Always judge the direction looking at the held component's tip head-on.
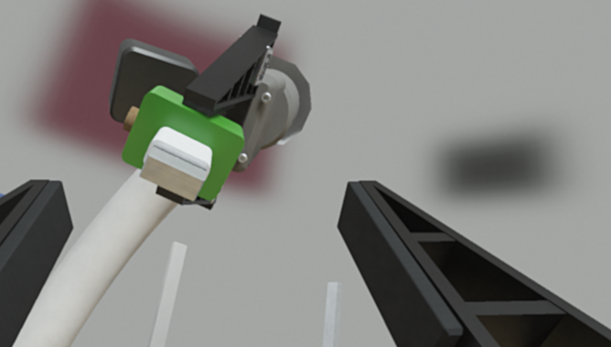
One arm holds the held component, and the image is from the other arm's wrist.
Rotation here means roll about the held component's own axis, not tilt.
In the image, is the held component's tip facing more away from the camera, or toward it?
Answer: Toward
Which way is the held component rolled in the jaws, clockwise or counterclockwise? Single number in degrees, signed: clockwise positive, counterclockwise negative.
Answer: +7
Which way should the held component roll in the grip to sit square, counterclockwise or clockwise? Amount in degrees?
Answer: Counterclockwise, 7°
